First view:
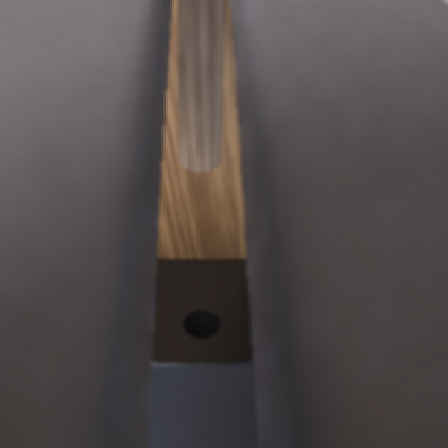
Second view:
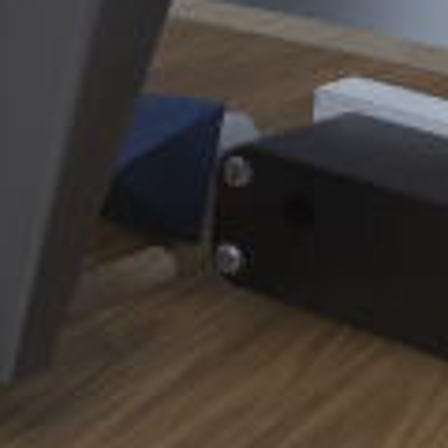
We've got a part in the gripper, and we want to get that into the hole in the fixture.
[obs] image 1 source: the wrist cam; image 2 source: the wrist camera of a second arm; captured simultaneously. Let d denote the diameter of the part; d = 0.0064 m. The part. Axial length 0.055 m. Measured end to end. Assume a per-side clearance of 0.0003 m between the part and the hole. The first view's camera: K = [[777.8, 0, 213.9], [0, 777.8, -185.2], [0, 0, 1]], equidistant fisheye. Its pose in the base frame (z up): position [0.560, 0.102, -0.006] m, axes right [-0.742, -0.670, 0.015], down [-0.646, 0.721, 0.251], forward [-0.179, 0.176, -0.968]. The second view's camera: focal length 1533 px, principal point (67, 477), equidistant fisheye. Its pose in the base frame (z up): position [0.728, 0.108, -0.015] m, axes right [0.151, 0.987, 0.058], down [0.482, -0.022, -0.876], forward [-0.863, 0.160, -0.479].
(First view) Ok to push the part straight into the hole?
Yes. It's lined up and straight, so push it straight in.
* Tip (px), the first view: (200, 158)
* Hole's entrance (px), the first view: (201, 324)
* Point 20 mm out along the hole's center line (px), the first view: (201, 253)
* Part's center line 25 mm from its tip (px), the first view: (201, 17)
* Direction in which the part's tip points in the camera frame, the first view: [-0.01, 0.97, 0.25]
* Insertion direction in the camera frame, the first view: [-0.01, 0.97, 0.25]
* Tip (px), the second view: (159, 266)
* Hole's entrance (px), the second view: (298, 213)
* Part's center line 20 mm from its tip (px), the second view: (77, 298)
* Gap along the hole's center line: 41.8 mm
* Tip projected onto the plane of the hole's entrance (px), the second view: (298, 211)
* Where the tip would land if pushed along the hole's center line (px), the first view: (201, 325)
